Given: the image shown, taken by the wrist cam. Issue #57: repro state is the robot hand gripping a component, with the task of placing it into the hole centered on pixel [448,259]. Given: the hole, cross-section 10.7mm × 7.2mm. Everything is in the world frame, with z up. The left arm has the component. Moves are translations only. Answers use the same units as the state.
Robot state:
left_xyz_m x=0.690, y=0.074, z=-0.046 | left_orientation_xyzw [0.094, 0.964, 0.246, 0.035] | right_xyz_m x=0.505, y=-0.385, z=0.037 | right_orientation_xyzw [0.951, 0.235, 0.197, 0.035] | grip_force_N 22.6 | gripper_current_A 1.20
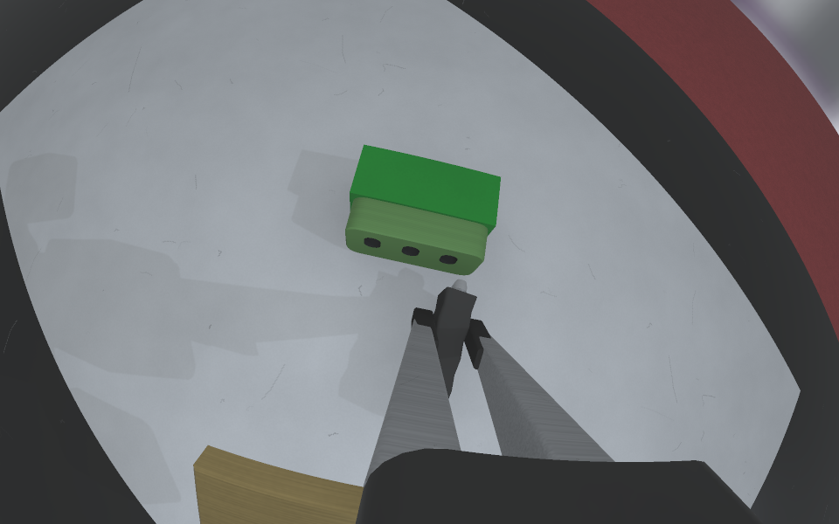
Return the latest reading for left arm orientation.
[0.094, 0.964, 0.246, 0.035]

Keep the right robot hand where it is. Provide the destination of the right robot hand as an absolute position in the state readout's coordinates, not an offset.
x=0.505, y=-0.385, z=0.037
